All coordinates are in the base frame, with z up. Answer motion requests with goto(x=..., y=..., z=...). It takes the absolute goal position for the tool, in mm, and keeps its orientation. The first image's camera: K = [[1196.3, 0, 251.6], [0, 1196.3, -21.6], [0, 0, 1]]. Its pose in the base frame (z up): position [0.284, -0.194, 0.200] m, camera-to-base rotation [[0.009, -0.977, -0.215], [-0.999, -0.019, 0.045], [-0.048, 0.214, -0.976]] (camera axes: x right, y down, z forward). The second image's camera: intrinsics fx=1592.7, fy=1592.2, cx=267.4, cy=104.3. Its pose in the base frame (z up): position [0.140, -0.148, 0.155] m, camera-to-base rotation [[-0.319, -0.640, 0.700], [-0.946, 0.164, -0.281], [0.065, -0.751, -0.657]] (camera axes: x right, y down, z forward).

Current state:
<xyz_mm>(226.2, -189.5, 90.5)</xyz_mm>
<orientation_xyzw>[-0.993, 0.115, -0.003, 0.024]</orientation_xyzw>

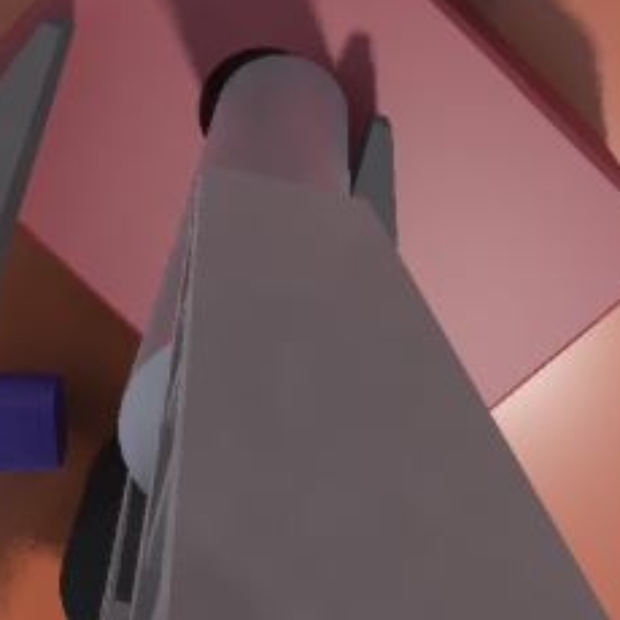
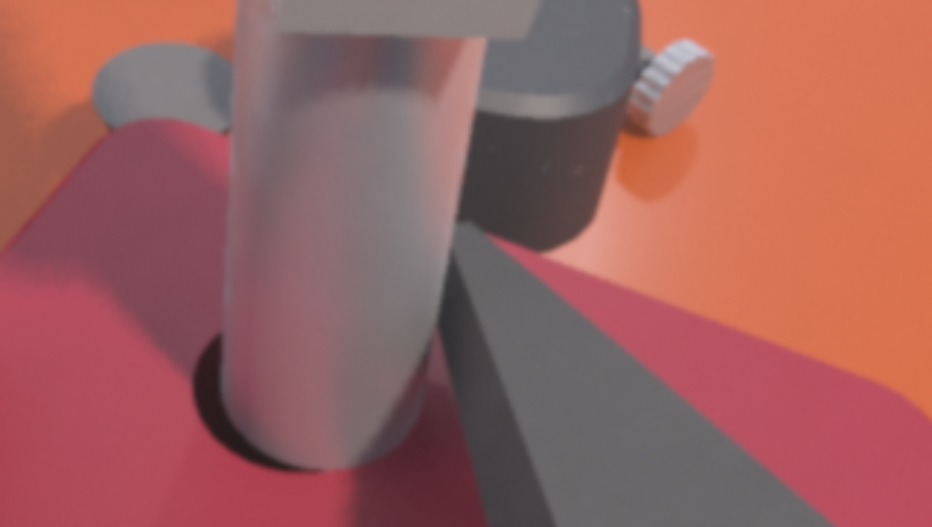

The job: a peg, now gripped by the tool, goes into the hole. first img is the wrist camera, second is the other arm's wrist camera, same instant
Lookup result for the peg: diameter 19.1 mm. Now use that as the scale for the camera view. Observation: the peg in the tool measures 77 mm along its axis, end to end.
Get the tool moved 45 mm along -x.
goto(x=181.2, y=-189.5, z=90.5)
